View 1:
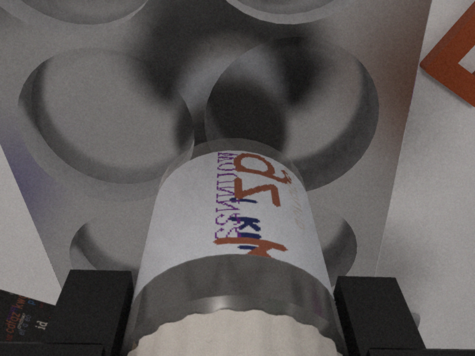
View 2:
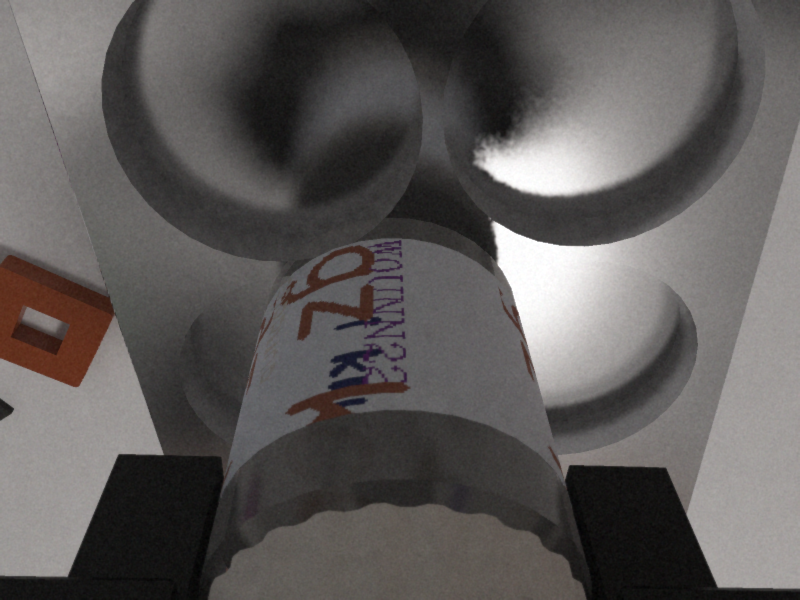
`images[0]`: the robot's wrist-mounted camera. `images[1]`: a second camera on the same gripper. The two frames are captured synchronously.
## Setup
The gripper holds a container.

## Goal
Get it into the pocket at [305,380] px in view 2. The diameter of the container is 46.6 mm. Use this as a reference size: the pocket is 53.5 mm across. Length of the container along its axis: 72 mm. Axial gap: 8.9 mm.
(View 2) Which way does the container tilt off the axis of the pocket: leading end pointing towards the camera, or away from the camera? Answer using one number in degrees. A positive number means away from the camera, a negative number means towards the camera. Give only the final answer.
0

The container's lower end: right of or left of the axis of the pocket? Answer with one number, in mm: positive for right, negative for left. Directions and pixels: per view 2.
16.3

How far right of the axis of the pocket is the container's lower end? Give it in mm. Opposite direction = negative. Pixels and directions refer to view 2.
16.3

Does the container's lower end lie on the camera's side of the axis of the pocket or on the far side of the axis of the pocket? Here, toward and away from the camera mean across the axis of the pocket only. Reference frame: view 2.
camera's side

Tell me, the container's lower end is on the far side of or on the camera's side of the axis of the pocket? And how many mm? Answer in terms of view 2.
camera's side, 23.4 mm
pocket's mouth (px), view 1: [291, 124]
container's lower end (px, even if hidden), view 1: [232, 198]
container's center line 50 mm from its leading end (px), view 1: [234, 336]
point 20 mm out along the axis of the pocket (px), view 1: [300, 159]
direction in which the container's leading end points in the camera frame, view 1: [-0.02, -0.57, 0.82]
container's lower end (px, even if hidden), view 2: [391, 323]
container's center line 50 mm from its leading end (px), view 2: [395, 553]
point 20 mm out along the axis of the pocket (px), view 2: [296, 449]
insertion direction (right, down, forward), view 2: [-0.02, -0.57, 0.82]
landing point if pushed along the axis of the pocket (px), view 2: [391, 296]
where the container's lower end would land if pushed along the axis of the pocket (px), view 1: [231, 182]

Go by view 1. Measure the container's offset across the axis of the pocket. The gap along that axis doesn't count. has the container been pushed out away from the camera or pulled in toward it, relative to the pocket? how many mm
pushed out away from the camera, 19.0 mm

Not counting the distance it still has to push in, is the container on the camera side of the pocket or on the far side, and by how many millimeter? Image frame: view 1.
On the far side, 19.0 mm.
